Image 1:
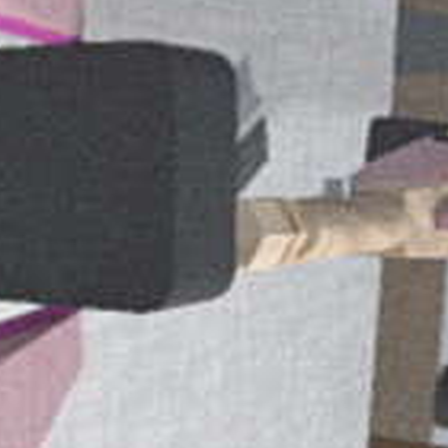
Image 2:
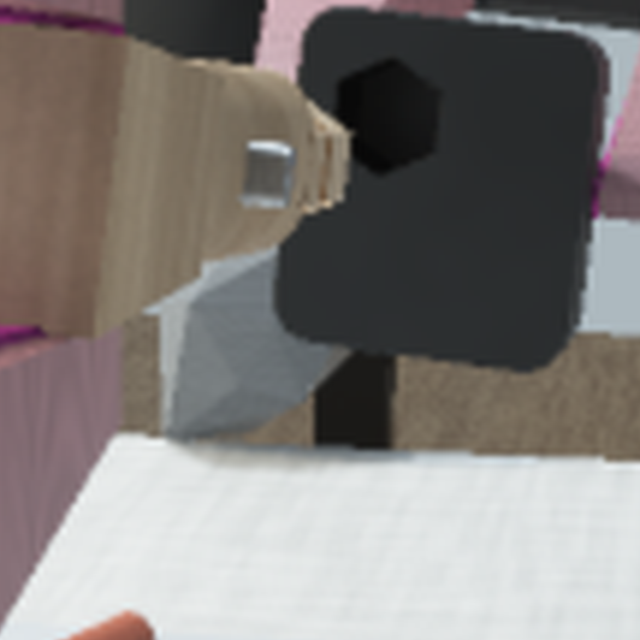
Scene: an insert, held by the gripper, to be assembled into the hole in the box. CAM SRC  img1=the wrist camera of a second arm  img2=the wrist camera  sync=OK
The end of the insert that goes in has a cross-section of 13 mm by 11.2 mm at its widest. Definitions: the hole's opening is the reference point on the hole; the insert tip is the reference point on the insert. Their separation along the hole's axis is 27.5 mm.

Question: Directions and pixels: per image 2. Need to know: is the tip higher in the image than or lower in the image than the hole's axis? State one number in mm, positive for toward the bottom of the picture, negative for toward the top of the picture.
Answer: 3.5
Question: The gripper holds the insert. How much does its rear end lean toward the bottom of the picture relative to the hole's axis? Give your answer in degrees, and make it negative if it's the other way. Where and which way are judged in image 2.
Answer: -2
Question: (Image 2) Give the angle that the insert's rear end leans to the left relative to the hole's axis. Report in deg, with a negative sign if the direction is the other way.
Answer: 0
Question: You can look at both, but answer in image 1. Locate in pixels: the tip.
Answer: [231, 234]
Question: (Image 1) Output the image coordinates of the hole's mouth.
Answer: [161, 219]
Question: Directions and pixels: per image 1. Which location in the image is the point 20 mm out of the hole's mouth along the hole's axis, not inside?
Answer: [231, 214]
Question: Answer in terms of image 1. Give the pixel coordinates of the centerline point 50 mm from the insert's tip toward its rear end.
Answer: [361, 223]
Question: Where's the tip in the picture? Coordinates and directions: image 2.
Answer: [294, 159]
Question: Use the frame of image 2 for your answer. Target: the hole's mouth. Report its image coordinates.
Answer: [386, 116]
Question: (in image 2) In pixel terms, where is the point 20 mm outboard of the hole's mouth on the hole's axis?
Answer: [349, 122]
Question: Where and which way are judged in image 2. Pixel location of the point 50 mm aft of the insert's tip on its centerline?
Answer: [143, 165]
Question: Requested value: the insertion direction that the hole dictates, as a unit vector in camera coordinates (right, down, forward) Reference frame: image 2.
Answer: [0.17, -0.03, 0.98]
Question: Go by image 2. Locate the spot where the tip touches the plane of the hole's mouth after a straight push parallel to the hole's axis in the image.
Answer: [350, 148]
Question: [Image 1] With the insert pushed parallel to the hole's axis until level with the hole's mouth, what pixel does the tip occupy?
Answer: [136, 245]
